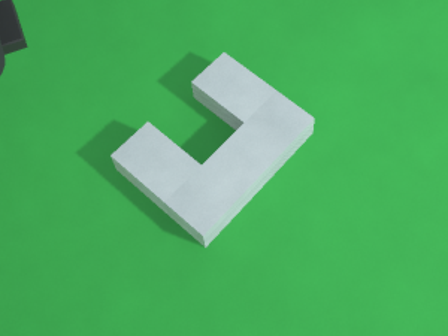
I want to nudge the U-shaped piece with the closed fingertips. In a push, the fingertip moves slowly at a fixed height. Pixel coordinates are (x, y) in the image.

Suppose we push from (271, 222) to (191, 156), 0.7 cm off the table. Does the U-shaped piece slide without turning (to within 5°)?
No
